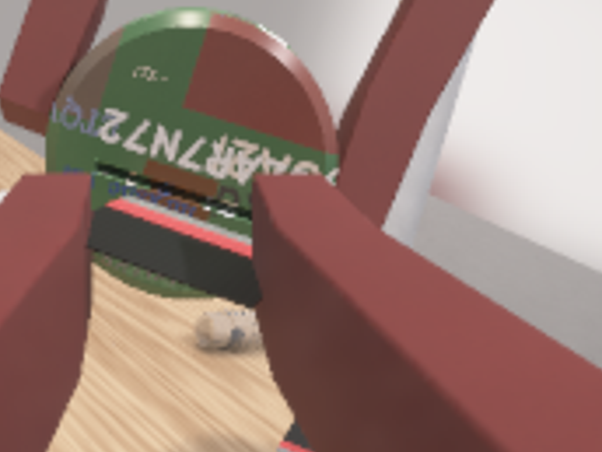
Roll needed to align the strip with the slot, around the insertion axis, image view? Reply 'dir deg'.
cw 2
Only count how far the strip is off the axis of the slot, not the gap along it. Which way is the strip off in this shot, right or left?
It's off to the right.
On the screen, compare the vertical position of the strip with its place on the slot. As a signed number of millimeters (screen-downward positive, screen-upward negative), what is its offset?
+2 mm
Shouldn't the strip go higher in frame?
Yes
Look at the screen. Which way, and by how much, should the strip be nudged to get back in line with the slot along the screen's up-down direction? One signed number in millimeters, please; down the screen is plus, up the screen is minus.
-2 mm
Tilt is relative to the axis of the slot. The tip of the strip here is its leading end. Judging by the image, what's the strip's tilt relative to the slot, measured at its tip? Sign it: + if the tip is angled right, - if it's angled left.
15°
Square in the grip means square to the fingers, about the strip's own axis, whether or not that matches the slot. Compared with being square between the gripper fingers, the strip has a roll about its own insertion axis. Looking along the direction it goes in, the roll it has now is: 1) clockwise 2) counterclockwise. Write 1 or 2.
1
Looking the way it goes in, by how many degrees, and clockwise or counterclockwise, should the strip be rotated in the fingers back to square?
It should be rotated 16° counterclockwise back to square.
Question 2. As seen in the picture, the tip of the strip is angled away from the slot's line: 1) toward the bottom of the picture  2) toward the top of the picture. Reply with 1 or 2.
1
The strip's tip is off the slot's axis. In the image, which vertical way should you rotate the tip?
Up
